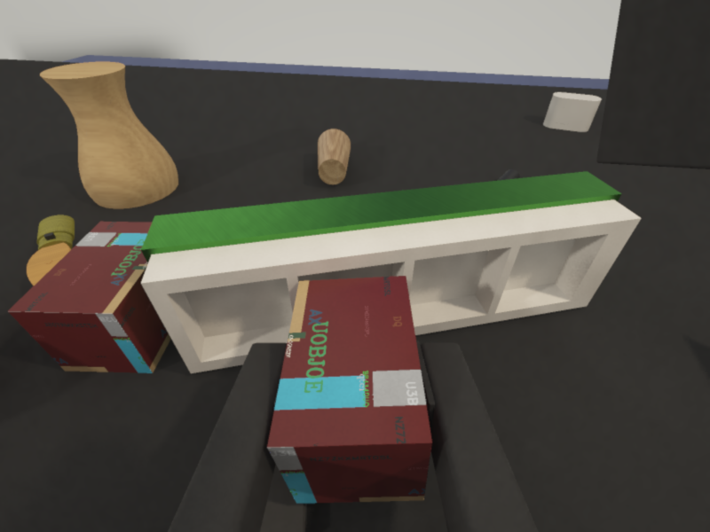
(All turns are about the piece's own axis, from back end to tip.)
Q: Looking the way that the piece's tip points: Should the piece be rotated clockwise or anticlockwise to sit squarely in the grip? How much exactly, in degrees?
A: clockwise, 3.9°
